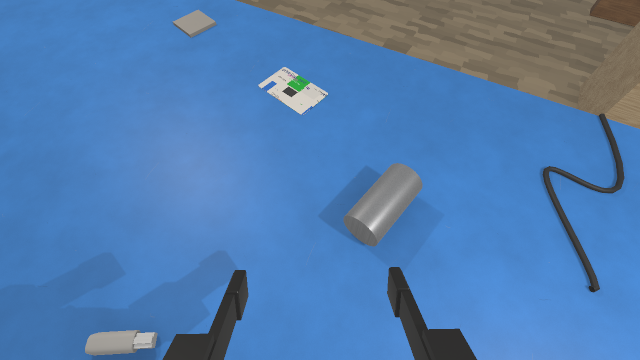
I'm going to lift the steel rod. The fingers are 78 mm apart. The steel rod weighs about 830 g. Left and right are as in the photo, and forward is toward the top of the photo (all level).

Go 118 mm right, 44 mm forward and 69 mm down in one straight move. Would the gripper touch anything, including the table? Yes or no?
No
